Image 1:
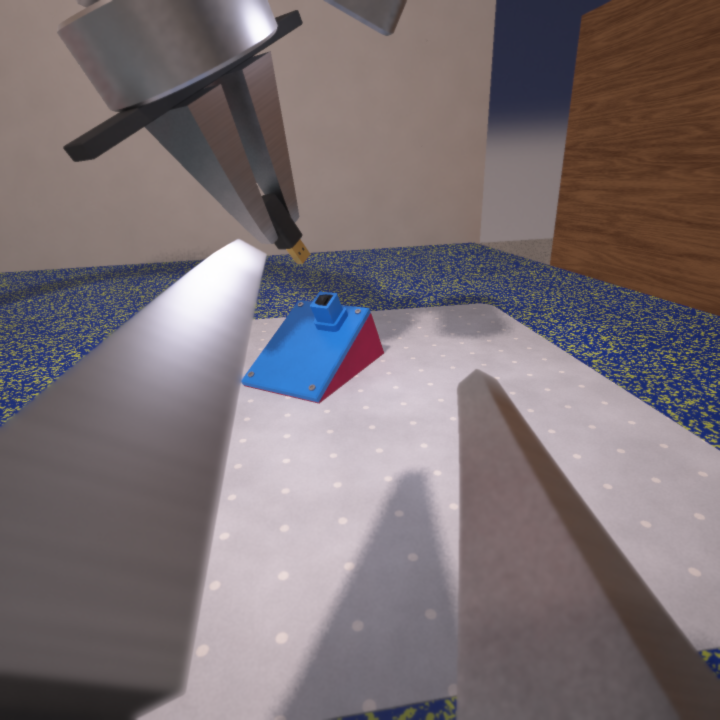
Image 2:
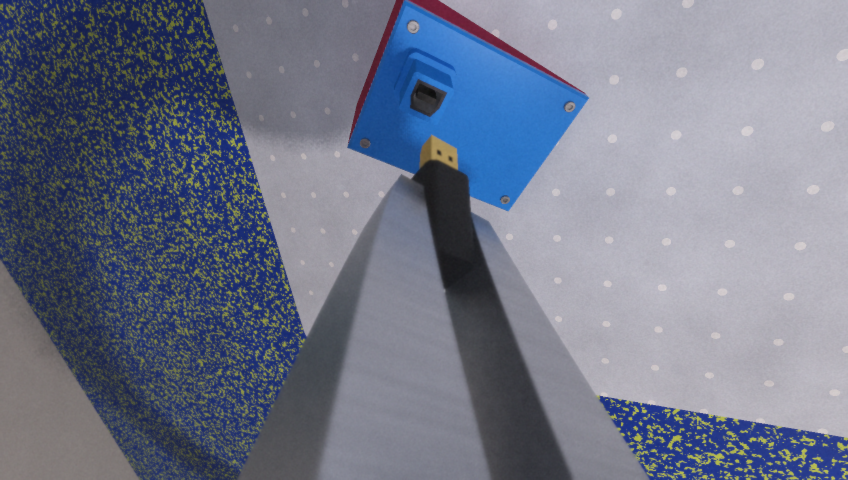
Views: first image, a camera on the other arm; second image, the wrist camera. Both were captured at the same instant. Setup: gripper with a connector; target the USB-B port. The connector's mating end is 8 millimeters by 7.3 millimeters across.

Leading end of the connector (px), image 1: [302, 259]
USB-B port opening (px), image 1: [323, 299]
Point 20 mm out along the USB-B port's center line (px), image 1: [312, 273]
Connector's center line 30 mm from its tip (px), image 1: [271, 214]
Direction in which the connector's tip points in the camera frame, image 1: [0.45, 0.62, 0.64]
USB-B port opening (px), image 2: [426, 99]
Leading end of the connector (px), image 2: [436, 150]
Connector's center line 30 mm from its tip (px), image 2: [437, 239]
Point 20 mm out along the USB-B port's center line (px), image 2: [428, 125]
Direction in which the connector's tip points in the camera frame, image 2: [0.01, -0.79, 0.61]
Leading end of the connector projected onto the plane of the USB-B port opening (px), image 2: [431, 104]
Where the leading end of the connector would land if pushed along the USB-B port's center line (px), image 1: [320, 301]

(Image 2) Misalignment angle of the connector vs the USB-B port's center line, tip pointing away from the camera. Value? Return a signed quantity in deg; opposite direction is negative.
-13

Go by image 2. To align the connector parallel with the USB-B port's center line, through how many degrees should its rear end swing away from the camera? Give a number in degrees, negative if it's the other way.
-13

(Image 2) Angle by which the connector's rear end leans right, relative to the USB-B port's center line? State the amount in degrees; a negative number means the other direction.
-4

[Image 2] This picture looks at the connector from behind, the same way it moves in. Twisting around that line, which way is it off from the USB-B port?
Clockwise.

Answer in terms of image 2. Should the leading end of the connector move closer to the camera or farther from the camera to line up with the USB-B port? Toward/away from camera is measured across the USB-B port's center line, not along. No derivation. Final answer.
Closer

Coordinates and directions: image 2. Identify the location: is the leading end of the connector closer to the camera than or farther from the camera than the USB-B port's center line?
Farther

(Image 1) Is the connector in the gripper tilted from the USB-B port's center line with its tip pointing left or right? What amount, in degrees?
Right, 11°

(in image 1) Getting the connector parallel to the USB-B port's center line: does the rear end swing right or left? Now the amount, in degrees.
Right, 11°

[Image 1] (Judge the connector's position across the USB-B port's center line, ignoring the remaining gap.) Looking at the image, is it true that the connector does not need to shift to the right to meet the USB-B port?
No

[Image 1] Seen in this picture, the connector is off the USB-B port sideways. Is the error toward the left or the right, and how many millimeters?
Toward the left, 2 mm
